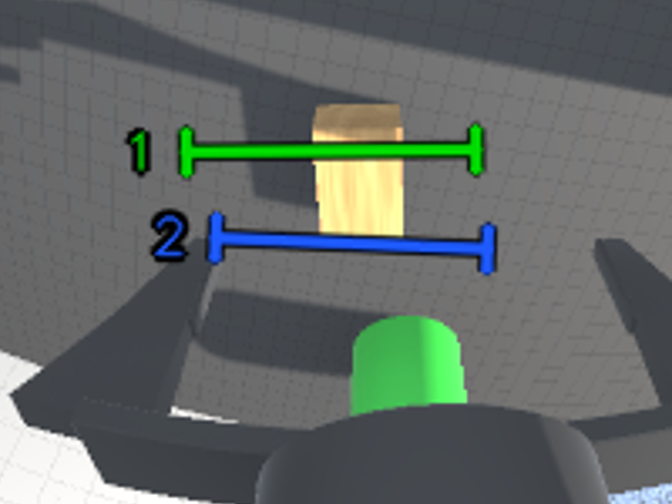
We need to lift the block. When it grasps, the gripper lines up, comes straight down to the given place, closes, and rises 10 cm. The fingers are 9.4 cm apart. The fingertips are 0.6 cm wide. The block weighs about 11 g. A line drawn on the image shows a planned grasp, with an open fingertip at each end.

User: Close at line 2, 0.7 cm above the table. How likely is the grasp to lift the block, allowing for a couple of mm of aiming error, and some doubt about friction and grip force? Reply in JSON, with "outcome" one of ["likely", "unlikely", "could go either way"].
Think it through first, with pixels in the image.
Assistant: Open fingertips: [215, 237] and [487, 249]
Way in: clear.
Between the pads: nothing. They close 0.7 cm to the side of it.
Answer: {"outcome": "unlikely"}
